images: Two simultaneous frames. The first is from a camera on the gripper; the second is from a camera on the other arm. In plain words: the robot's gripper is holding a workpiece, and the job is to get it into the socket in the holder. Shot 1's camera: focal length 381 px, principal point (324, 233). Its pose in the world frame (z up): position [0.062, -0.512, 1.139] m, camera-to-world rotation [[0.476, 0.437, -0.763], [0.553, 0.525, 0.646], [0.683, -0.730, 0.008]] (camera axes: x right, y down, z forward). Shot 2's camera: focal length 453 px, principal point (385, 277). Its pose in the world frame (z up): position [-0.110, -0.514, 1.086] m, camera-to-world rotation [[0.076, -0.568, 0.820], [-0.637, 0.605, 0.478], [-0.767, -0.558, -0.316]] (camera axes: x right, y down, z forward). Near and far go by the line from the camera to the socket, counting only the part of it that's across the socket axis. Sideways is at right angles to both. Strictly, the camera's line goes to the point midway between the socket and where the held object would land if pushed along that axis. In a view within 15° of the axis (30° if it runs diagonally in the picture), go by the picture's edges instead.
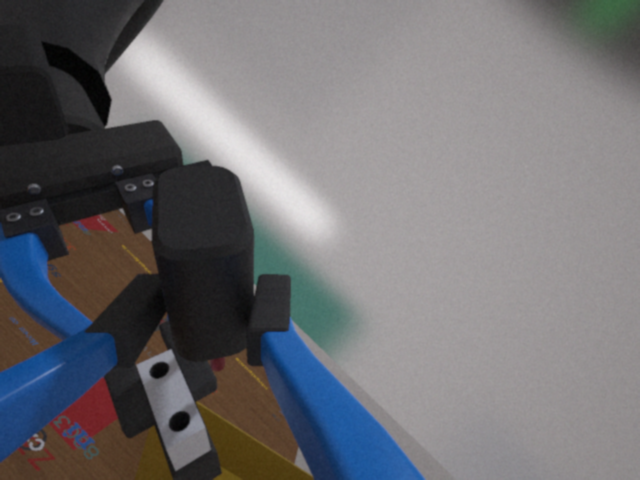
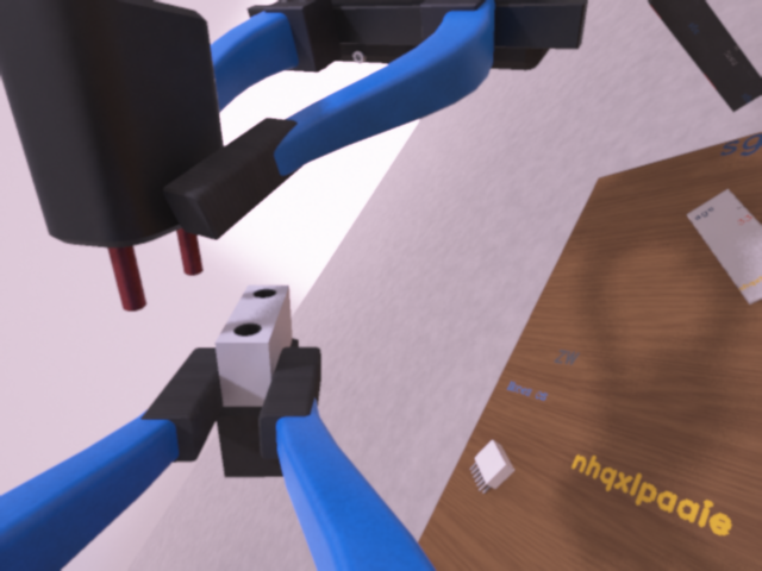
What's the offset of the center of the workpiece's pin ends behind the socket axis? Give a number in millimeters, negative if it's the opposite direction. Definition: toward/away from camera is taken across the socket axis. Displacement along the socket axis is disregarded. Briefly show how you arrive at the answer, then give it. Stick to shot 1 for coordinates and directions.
Shot 1: tip at (214, 340), socket at (169, 394)
Shot 2: tip at (167, 289), socket at (256, 310)
Let g be the gap along the axis, d the offset away from shot 1's camera, and s the offset to the right in shot 1
s ≈ 16.6 mm
In shot 1 it looks 9.3 mm out along the axis: 0.5 g + 0.86 d - 0.11 s = 9.3
In shot 2 it looks 6.6 mm out along the axis: 0.9 g - 0.41 d + 0.18 s = 6.6
Solving: g = 7.8 mm, d = 8.4 mm
Answer: 8.4
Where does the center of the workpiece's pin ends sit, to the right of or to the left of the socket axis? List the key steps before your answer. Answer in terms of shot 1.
Tip at (214, 340), socket at (169, 394)
Gap along the axis ≈ 7.9 mm
Pushed straight in, it lands at (217, 353)
Its miss has a component of 56.3 px to the right
Scale that way ≈ 3.39 px/mm
Offset = 56.3 / 3.39 = 16.6 mm
Answer: Right
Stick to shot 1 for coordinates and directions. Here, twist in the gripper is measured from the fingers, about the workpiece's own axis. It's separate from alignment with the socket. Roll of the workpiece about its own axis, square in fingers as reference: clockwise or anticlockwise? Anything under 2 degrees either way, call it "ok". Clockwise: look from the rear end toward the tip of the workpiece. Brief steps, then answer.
Across its tip, its midline runs from (208, 341) to (221, 338)
Square in the fingers, that would run from (208, 340) to (221, 340)
So it's rolled about 15° anticlockwise
Answer: Anticlockwise
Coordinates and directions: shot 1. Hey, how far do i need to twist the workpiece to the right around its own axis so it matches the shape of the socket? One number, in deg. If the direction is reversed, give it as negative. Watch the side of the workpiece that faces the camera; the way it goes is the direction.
17
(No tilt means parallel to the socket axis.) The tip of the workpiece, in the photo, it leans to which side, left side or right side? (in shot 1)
left
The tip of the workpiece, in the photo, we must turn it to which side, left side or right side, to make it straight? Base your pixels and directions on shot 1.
right
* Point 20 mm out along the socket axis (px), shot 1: (156, 358)
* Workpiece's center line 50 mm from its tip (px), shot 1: (202, 217)
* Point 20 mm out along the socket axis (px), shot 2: (249, 230)
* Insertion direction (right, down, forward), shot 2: [-0.03, 0.92, 0.39]
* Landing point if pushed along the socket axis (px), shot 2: (172, 320)
